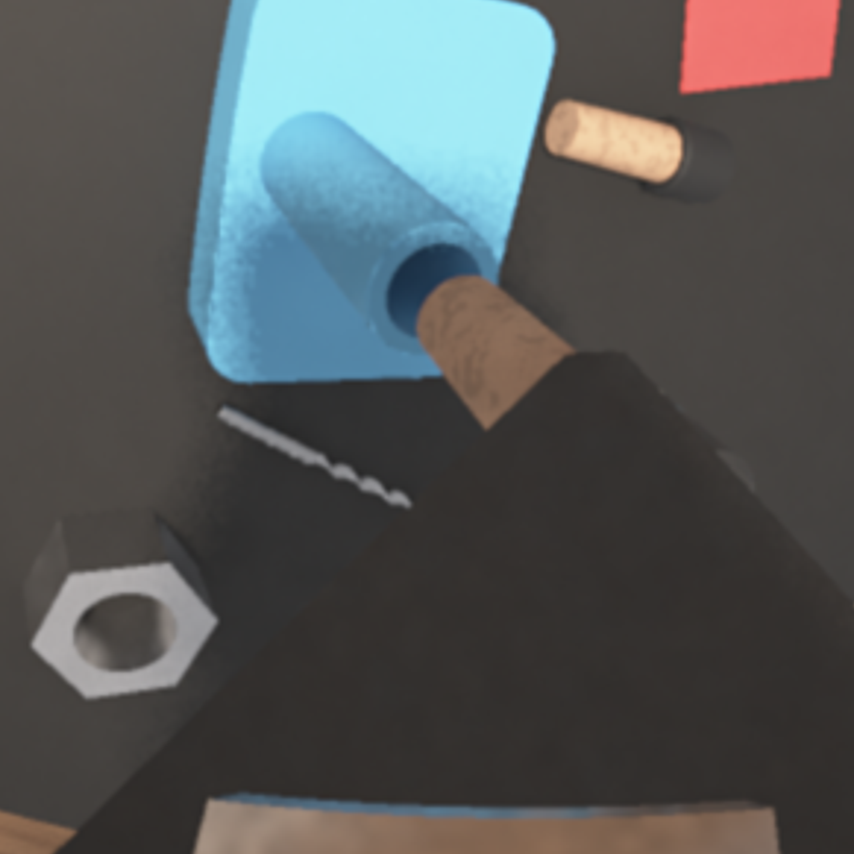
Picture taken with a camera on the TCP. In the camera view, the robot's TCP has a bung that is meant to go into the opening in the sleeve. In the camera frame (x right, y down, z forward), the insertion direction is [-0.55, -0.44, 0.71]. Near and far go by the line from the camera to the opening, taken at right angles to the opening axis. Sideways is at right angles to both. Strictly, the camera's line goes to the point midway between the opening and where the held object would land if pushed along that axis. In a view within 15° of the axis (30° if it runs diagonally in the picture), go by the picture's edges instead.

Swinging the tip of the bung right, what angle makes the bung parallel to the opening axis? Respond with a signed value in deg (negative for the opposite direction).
0
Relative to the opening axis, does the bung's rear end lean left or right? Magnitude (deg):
0 degrees
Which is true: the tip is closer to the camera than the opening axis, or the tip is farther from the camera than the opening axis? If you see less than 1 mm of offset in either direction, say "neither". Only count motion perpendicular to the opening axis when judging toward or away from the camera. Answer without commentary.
neither
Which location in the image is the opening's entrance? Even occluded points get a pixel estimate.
[434, 291]
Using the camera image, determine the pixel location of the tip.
[461, 319]
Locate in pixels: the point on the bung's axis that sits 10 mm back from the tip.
[496, 356]
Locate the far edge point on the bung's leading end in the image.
[486, 345]
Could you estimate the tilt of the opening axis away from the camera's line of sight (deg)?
35
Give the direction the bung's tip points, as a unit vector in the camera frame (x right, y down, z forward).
[-0.55, -0.44, 0.71]
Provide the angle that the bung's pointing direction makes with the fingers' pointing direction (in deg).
33
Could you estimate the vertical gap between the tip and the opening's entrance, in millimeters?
8.4
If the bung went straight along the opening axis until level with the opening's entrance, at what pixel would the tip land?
[434, 291]
